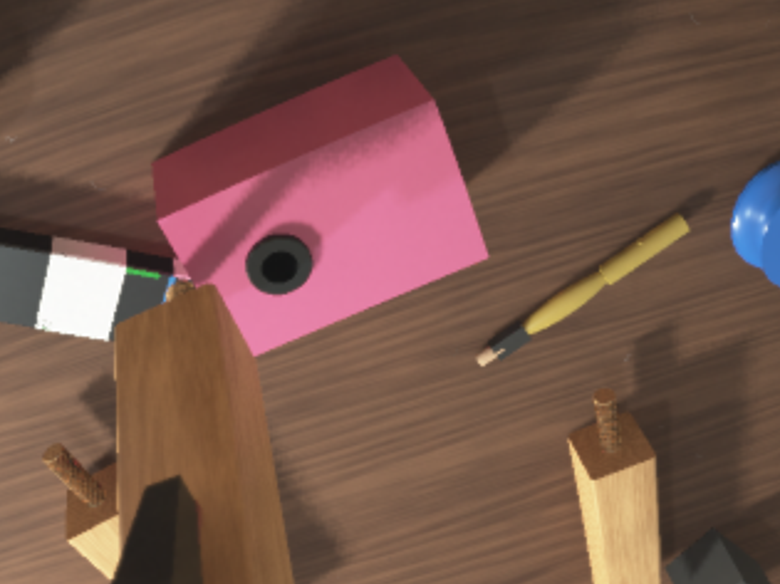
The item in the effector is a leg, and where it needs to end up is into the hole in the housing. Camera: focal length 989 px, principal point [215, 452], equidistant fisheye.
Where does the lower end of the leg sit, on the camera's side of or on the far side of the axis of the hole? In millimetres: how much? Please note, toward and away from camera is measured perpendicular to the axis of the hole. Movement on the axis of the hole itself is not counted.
far side, 1.4 mm
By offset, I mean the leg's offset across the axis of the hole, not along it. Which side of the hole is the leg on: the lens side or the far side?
the far side
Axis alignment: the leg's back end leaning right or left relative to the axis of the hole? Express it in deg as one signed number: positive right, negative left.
-0.7
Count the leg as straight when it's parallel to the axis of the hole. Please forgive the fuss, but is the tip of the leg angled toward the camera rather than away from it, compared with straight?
No
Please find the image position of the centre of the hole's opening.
[279, 267]
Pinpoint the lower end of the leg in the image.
[181, 294]
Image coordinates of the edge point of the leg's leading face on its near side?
[178, 280]
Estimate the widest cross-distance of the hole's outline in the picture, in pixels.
37 px
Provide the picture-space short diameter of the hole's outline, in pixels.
32 px
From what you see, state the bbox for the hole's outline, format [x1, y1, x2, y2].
[261, 251, 298, 283]
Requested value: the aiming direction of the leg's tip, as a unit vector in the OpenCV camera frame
[-0.07, -0.62, 0.78]
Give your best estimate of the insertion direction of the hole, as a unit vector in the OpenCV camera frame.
[-0.10, -0.65, 0.75]
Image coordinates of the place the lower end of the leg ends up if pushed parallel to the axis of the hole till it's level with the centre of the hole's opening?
[181, 293]
